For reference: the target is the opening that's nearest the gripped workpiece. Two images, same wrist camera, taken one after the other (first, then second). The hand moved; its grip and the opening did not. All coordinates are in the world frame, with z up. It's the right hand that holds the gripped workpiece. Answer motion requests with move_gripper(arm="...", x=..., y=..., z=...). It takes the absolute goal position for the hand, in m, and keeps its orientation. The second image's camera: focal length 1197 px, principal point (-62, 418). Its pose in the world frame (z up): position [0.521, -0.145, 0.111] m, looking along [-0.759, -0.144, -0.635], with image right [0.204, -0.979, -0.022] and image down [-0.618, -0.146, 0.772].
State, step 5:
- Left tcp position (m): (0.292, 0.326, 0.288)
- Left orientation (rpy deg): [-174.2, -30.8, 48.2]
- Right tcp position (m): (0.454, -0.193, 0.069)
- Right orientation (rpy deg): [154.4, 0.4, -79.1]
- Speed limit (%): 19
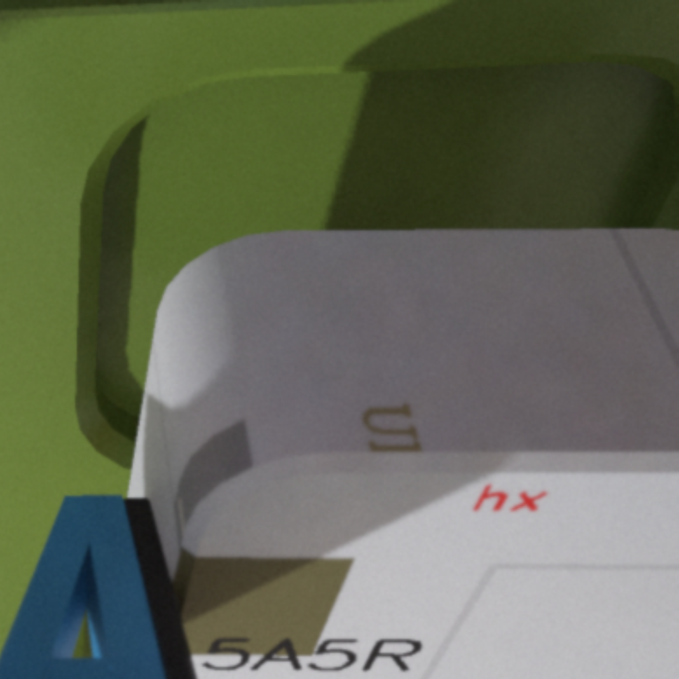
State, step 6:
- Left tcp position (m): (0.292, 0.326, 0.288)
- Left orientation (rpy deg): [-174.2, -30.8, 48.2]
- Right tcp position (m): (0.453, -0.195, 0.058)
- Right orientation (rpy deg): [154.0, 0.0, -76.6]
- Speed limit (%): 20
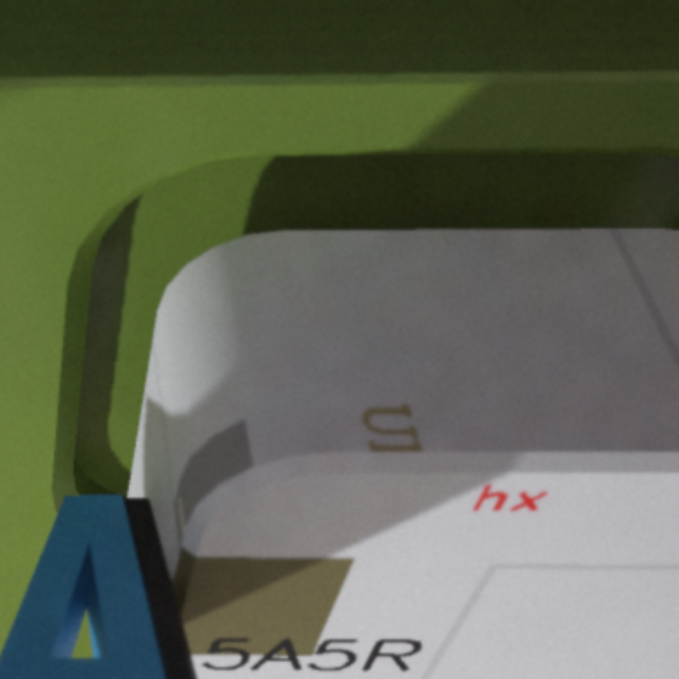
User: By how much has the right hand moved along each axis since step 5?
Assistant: (-0.001, -0.002, -0.011)
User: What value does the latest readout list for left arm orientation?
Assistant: [-174.2, -30.8, 48.2]
